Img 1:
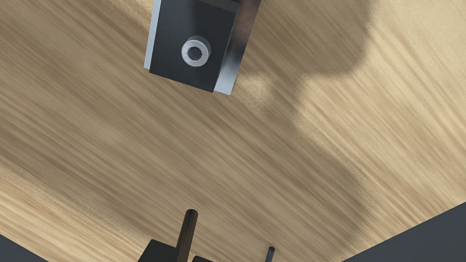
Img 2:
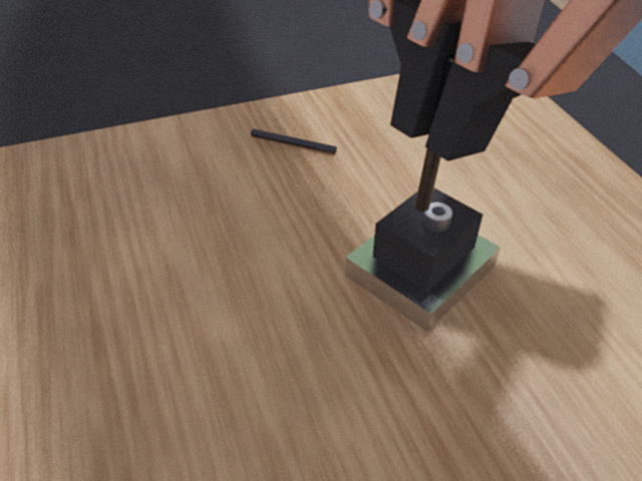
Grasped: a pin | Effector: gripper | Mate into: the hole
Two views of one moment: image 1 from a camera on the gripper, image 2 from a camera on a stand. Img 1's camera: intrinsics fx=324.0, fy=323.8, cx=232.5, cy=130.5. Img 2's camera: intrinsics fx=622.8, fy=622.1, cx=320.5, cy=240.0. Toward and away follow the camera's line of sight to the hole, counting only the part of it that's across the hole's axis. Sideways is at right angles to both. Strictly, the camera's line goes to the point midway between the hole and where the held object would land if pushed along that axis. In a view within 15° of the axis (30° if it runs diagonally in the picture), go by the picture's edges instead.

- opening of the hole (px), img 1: (194, 53)
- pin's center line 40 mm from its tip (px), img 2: (448, 87)
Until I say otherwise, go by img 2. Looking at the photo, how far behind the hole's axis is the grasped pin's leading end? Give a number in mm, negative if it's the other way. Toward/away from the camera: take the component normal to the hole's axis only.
-44
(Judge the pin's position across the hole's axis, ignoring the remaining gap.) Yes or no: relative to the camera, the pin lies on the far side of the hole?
No
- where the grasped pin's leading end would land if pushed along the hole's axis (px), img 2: (408, 292)
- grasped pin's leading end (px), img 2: (421, 208)
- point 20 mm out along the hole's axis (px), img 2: (446, 169)
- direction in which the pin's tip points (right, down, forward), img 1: [0.07, -0.48, 0.88]
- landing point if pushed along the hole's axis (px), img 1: (209, 150)
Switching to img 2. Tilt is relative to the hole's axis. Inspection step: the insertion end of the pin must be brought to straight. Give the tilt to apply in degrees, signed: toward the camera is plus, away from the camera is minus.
-2°
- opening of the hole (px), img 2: (438, 210)
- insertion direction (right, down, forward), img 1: [0.10, -0.52, 0.85]
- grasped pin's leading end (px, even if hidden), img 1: (192, 212)
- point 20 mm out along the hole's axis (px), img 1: (182, 73)
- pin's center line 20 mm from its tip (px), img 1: (179, 259)
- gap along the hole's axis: 38 mm
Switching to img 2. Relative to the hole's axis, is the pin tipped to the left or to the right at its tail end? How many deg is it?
right, 2°
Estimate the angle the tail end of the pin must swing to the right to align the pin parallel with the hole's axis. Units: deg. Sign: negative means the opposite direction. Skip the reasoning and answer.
-2
